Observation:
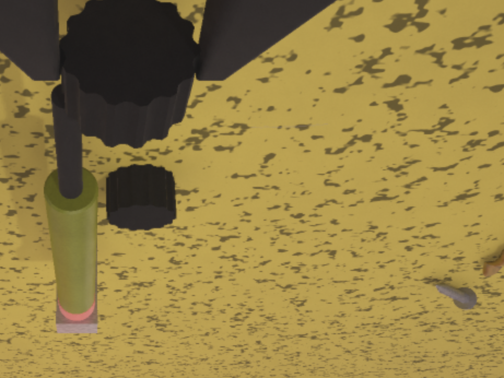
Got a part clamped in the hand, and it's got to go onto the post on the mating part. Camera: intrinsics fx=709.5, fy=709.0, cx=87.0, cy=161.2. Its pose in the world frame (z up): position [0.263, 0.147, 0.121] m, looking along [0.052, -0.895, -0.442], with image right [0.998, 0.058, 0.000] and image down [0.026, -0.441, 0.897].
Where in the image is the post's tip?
(66, 95)

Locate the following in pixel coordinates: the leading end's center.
(125, 92)

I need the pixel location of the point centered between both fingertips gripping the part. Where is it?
(127, 70)

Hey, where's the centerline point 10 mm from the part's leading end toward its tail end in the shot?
(128, 62)

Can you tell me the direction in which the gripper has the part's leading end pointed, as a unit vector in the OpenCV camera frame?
[0.00, 0.44, 0.90]

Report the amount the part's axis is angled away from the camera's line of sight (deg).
32°

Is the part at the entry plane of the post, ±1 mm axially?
Yes

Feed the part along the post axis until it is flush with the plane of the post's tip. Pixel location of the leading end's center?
(125, 93)

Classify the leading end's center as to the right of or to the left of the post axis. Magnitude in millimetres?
Right, 11.0 mm

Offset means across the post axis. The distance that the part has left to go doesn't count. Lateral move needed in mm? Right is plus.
-11.0 mm

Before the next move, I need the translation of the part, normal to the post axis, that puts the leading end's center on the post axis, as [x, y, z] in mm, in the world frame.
[-11.0, -0.6, 0.5]

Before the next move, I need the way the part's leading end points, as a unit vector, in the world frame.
[0.06, -1.00, 0.00]

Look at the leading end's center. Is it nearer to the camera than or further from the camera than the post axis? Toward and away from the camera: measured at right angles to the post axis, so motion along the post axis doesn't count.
Further

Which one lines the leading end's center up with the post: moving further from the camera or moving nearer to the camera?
Nearer

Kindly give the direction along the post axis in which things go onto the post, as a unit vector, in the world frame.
[0.06, -1.00, 0.00]

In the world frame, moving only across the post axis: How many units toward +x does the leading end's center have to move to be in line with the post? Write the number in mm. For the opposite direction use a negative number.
-11.0
